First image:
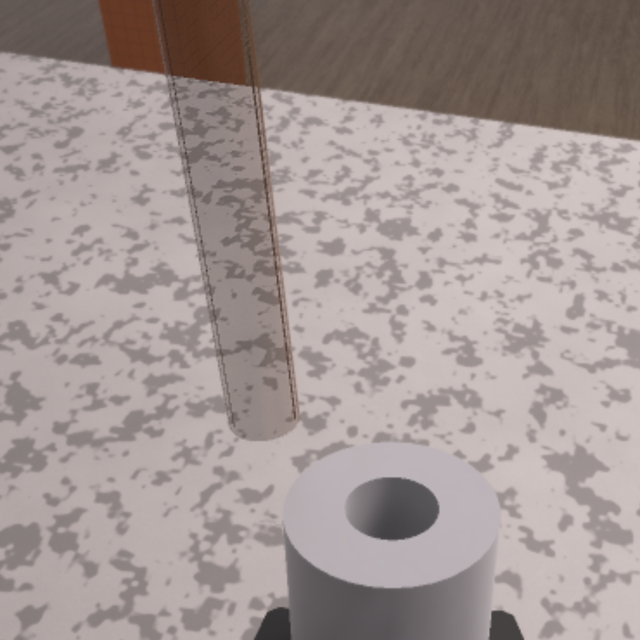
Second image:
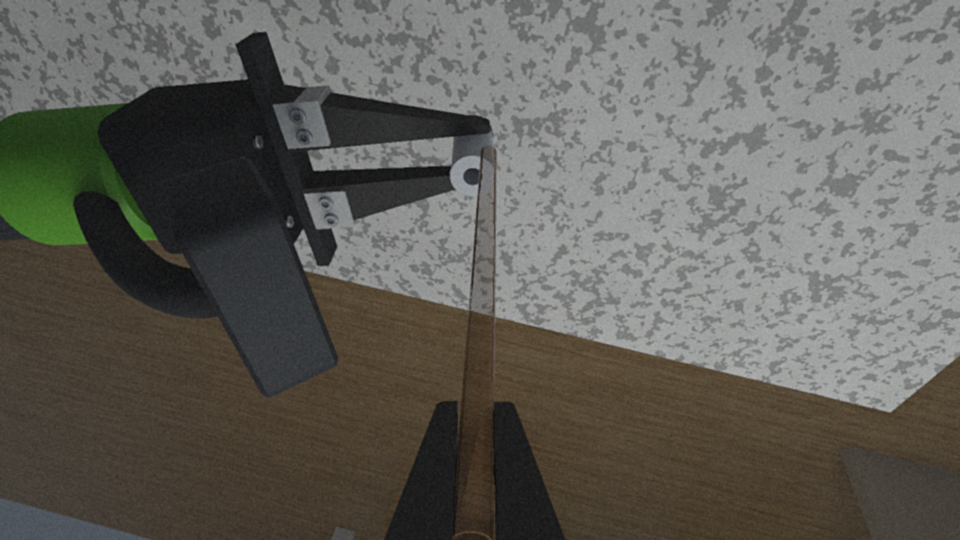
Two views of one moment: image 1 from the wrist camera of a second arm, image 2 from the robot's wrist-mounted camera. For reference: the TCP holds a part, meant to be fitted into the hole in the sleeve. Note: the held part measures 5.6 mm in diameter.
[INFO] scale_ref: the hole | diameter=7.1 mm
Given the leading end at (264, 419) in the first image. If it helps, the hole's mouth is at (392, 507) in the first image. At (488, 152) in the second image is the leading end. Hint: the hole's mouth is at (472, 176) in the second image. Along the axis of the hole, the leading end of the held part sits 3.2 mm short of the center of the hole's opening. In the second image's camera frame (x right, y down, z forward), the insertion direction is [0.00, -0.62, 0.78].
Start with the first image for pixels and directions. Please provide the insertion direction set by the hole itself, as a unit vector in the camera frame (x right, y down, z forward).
[-0.01, 0.85, 0.53]
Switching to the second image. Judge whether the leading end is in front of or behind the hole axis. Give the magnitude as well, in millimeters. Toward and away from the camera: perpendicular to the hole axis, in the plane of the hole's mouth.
In front, 10.7 mm
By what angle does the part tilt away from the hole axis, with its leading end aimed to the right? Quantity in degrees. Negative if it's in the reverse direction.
+2
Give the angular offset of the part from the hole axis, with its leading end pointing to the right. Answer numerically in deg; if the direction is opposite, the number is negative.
+2
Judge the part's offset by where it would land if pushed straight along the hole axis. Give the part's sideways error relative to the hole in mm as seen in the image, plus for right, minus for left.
+5.7 mm
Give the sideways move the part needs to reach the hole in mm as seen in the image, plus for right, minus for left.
-5.7 mm
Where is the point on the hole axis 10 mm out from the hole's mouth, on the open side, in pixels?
(472, 190)
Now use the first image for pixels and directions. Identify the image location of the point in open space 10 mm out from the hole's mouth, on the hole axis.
(393, 395)
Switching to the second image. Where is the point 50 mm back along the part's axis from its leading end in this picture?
(485, 227)
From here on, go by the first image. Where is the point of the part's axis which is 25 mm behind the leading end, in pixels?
(216, 102)
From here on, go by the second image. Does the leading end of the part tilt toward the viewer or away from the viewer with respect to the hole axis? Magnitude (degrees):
Away, 3 deg
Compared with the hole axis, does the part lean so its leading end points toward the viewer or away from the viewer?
Away
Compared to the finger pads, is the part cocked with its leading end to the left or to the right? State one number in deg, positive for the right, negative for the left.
+2
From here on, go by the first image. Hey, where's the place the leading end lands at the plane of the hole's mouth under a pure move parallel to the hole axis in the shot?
(267, 451)
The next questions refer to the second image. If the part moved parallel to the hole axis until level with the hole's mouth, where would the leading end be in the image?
(488, 148)
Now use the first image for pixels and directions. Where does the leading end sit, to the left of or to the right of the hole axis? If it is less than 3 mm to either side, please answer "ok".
Left
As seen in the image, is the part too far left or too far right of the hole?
Too far left
